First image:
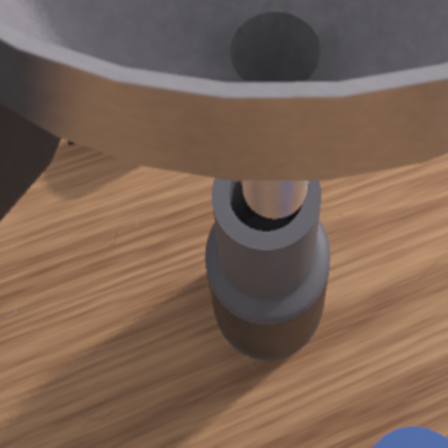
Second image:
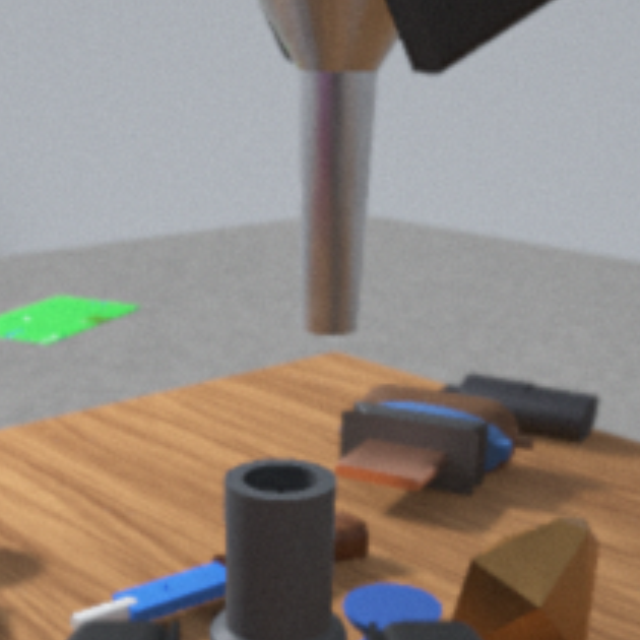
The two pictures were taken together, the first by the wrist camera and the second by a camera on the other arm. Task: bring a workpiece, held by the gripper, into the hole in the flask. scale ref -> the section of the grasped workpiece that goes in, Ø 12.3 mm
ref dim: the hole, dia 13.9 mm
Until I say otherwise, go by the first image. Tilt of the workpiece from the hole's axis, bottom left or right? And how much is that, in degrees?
0°

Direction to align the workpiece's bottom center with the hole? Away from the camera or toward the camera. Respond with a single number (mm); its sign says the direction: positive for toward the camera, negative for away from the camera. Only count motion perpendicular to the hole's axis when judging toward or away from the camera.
-9.3

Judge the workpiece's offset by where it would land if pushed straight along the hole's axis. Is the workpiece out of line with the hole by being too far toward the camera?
Yes

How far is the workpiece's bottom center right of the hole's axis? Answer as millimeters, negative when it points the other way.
1.4

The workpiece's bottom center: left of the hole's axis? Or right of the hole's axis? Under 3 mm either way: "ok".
ok
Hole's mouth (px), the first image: (266, 193)
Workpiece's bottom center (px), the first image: (274, 186)
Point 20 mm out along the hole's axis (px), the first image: (265, 145)
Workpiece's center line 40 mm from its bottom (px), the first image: (275, 48)
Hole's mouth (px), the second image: (280, 478)
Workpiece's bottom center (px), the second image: (329, 328)
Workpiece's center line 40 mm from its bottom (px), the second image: (338, 68)
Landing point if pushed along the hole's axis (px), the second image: (324, 469)
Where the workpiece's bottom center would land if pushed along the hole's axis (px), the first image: (274, 245)

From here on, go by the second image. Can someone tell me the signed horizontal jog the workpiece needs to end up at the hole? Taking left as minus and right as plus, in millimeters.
-8.0 mm

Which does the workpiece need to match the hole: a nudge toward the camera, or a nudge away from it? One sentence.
It needs a nudge toward the camera.
